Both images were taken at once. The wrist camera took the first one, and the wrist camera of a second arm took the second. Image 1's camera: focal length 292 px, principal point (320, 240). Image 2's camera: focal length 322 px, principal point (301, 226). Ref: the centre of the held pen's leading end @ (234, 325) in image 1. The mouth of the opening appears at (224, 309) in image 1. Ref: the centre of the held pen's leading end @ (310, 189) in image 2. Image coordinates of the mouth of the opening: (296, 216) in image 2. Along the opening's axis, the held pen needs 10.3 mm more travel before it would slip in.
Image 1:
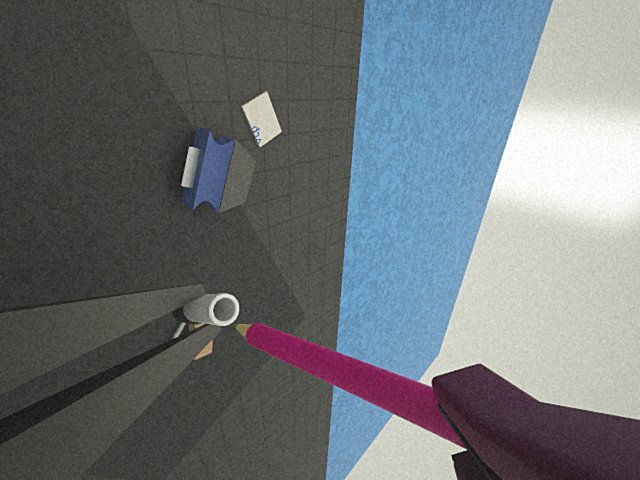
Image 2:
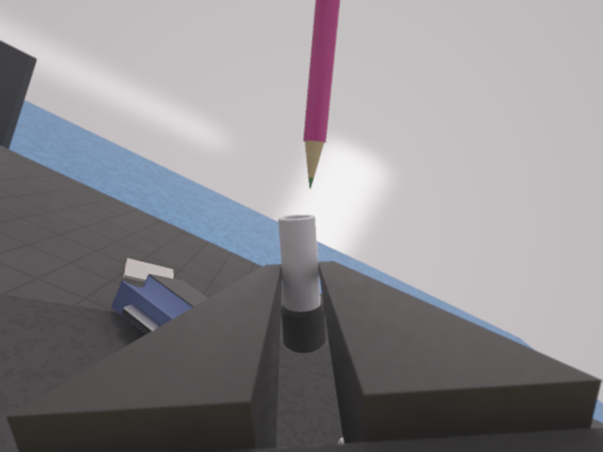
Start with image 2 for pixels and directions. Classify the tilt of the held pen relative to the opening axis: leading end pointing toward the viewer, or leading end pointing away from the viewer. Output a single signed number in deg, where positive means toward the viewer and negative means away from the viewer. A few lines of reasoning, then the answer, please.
If it were straight, the held pen would be seen about 87° from end-on
It's seen about 87° from end-on
Its tail end leans 87 - 87 = 0°
So: 0
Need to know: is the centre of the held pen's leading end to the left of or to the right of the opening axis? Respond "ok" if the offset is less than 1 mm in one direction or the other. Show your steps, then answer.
Leading end at (310, 189), opening at (296, 216)
Gap along the axis ≈ 10.3 mm
Pushed straight in, it lands at (311, 216)
Its miss has a component of 14.8 px to the right
Scale that way ≈ 2.66 px/mm
Offset = 14.8 / 2.66 = 5.6 mm
So: right
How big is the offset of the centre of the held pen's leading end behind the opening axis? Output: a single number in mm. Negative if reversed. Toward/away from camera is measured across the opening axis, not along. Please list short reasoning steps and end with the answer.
Image 2: leading end at (310, 189), opening at (296, 216)
Image 1: leading end at (234, 325), opening at (224, 309)
Let g be the gap along the axis, d the offset away from image 2's camera, and s the offset to the right in image 2
s ≈ 5.6 mm
In image 2 it looks 9.8 mm out along the axis: 0.99 g + 0.13 d = 9.8
In image 1 it looks 4.6 mm out along the axis: 0.41 g + 0.79 d + 0.45 s = 4.6
Solving: g = 10.3 mm, d = -2.7 mm
So: -2.7
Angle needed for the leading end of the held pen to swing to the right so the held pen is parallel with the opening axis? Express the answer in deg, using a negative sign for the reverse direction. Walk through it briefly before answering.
Leading end at (310, 189)
50 mm back along its center line: (323, 42)
If it were straight, that would be at (301, 42)
The difference has a component of 22.0 px to the right
At about 2.93 px/mm, that's 22.0 / 2.93 = 7.5 mm
Its tail end leans asin(7.5 / 50) = 9° that way, so its leading end points to the left
So: 9
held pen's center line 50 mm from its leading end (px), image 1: (314, 359)
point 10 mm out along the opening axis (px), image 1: (234, 310)
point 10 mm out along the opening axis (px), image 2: (295, 190)
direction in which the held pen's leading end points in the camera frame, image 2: [-0.09, 0.98, 0.17]
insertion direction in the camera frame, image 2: [0.06, 0.98, 0.16]
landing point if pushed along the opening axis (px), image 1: (223, 323)
